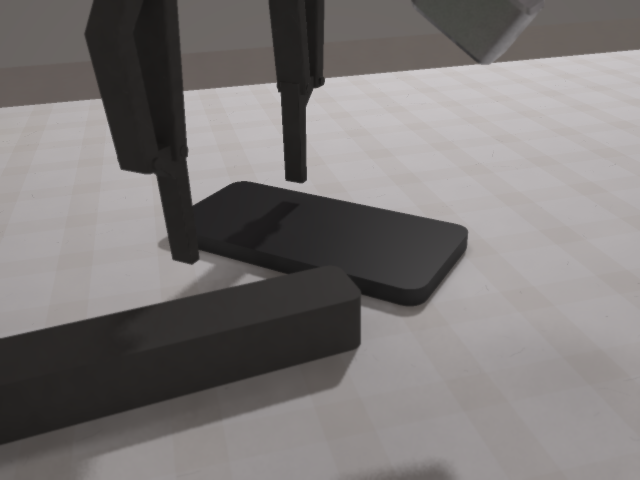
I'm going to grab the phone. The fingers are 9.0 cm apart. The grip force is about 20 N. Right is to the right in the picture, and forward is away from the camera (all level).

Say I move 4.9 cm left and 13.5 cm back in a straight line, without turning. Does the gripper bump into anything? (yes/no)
yes
